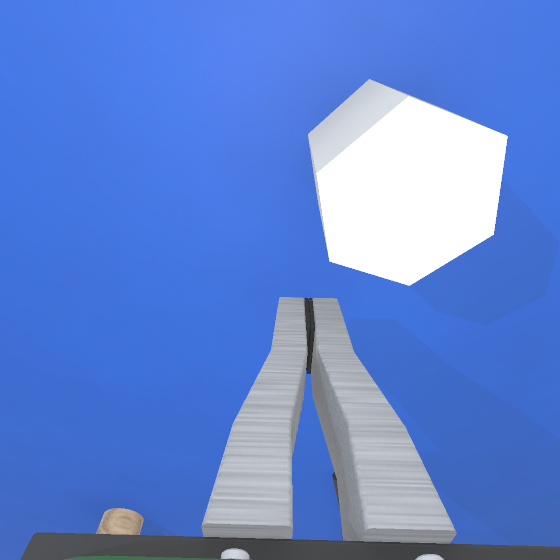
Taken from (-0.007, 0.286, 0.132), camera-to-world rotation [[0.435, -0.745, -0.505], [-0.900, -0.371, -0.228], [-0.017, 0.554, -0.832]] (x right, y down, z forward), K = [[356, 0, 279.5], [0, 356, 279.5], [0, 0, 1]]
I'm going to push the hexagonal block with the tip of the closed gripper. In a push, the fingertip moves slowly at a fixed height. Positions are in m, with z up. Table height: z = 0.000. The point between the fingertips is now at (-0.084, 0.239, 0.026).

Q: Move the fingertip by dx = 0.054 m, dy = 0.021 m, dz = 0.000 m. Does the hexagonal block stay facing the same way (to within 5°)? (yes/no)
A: no

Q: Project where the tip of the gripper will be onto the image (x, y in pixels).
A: (330, 171)

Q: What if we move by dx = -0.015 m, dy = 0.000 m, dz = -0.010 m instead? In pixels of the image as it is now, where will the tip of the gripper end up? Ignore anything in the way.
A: (288, 331)

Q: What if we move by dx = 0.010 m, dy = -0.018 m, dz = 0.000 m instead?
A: (361, 320)
